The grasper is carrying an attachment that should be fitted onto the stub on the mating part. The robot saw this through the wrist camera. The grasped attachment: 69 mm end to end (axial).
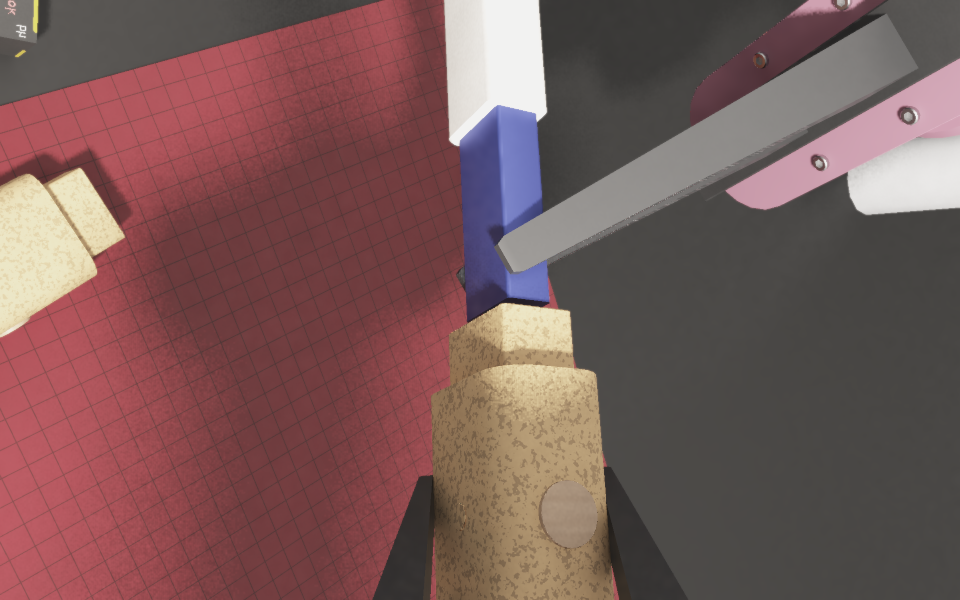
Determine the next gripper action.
It's lined up and straight, so push it straight on.
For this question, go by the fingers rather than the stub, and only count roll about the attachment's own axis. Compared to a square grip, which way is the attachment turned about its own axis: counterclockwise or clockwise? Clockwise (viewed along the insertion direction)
Clockwise
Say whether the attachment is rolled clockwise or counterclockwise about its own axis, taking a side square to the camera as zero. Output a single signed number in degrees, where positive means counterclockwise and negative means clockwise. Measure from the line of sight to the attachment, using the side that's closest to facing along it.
-30
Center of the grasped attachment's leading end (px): (507, 322)
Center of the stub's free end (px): (507, 312)
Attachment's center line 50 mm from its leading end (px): (519, 556)
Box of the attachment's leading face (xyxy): [446, 301, 572, 341]
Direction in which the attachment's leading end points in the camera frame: [-0.04, -0.95, 0.31]
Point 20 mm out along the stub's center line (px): (512, 401)
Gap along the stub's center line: 2.5 mm
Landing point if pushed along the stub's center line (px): (506, 312)
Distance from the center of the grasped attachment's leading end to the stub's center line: 0.5 mm
